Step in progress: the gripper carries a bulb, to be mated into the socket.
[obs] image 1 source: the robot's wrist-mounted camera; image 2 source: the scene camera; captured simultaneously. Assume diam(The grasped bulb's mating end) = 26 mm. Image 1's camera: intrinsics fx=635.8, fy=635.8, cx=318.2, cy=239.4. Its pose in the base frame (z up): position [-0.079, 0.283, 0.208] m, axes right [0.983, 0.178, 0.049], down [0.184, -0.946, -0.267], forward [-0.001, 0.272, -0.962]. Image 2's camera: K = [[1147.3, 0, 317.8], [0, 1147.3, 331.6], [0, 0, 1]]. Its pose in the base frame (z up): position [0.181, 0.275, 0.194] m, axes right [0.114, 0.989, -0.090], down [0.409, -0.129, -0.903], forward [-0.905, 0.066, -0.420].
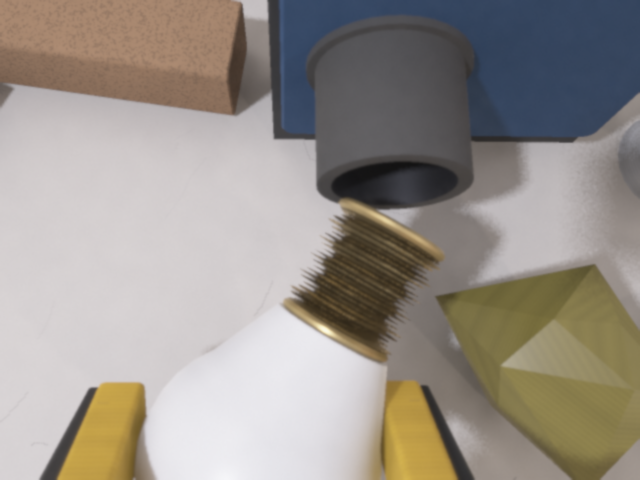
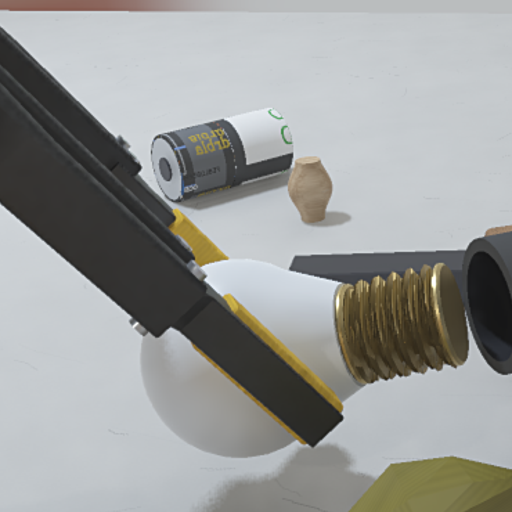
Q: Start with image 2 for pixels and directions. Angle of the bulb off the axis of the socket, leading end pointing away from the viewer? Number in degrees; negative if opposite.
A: -33
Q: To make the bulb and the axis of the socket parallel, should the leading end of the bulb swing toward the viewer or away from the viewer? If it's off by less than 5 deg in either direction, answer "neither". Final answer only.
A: Away
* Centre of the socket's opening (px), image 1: [394, 185]
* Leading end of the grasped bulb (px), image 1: [393, 226]
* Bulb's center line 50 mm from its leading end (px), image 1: [275, 434]
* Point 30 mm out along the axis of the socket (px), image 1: [400, 325]
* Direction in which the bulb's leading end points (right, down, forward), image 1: [0.50, -0.87, 0.02]
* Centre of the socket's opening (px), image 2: [490, 306]
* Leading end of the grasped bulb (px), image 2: [454, 313]
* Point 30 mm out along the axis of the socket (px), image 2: [372, 332]
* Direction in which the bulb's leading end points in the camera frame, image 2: [0.92, -0.20, -0.33]
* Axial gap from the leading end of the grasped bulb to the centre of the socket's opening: 9 mm
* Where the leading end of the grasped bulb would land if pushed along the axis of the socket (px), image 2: [489, 305]
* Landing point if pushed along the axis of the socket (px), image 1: [392, 185]
